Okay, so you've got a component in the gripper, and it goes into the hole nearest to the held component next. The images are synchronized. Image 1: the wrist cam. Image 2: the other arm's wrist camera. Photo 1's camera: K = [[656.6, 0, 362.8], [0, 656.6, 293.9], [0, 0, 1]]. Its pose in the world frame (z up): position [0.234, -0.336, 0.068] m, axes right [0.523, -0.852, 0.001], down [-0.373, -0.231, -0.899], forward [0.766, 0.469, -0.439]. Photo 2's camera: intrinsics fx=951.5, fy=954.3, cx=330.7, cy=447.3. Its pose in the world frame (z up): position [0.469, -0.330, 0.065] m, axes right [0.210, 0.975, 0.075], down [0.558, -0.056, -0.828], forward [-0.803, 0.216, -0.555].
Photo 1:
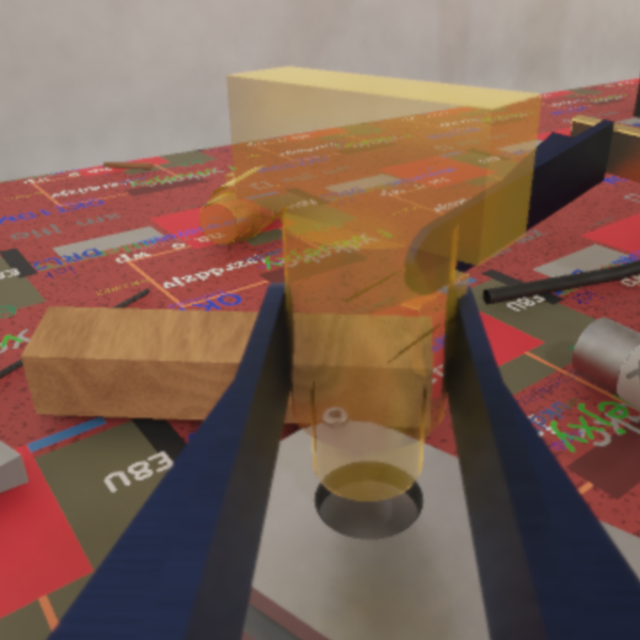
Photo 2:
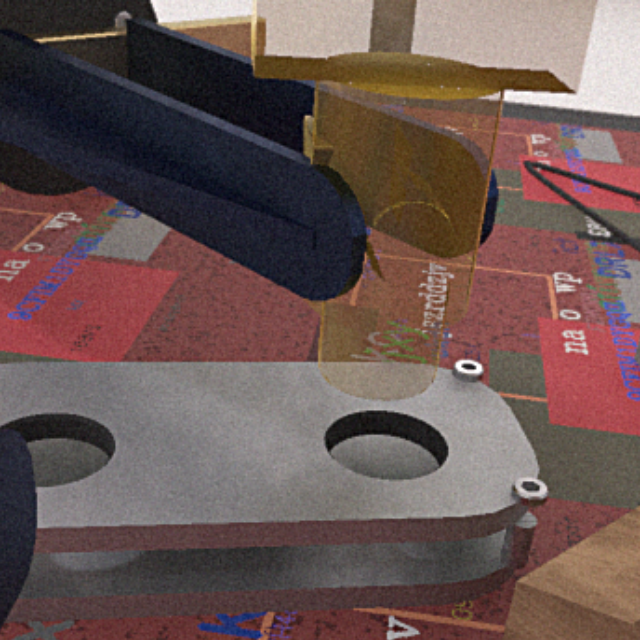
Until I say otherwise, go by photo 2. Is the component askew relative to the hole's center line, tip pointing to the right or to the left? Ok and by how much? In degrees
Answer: 0 degrees

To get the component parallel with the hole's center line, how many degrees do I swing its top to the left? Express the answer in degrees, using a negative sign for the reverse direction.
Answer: 0

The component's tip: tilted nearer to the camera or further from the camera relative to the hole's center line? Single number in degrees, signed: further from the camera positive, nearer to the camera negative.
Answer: 0

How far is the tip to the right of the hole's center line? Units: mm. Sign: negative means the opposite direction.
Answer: -3

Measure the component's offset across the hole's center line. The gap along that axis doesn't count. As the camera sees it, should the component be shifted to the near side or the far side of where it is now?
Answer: the near side

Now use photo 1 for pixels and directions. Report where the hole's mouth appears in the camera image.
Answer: (368, 497)

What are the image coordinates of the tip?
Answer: (367, 464)

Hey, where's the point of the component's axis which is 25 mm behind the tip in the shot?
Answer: (368, 357)

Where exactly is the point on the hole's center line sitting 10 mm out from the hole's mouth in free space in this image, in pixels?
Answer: (369, 460)

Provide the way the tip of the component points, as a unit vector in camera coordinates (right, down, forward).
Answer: [-0.01, 0.90, 0.44]

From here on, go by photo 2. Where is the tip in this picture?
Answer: (376, 371)

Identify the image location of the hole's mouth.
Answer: (386, 443)

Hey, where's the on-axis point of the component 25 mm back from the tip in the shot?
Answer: (391, 242)

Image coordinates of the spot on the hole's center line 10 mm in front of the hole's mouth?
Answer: (392, 397)

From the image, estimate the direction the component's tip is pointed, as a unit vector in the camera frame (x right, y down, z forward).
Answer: [-0.07, 0.83, 0.56]

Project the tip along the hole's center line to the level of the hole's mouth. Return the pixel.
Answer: (369, 431)

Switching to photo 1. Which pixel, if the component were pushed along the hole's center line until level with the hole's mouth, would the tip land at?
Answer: (367, 514)
